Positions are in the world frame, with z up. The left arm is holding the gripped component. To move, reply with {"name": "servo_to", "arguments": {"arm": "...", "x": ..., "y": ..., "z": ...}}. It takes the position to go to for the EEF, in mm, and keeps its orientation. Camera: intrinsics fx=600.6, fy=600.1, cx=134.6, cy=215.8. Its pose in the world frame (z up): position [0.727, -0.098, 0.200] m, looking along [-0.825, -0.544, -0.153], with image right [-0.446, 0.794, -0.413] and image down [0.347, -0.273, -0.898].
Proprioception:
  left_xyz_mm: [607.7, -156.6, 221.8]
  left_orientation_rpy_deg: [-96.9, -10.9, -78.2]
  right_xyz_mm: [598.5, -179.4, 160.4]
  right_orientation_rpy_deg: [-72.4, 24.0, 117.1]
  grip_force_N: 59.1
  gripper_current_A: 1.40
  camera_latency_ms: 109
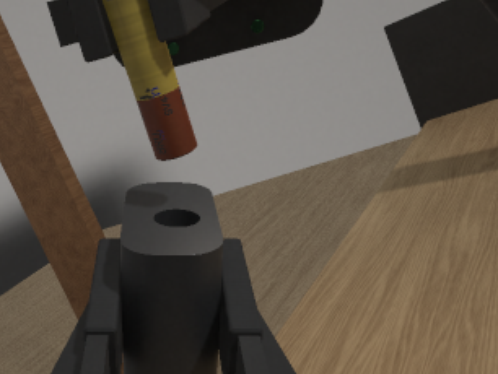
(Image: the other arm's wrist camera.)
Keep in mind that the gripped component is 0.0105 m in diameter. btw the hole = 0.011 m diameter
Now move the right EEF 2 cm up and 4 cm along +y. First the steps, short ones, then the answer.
Now at [598.5, -179.4, 160.4]
Move by [0.0, 40.0, 20.0]
x: 598.5 + 0.0 = 598.5
y: -179.4 + 40.0 = -139.4
z: 160.4 + 20.0 = 180.4
So: {"name": "servo_to", "arguments": {"arm": "right", "x": 598.5, "y": -139.4, "z": 180.4}}

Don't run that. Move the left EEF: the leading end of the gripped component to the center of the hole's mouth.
{"name": "servo_to", "arguments": {"arm": "left", "x": 614.9, "y": -159.8, "z": 208.2}}
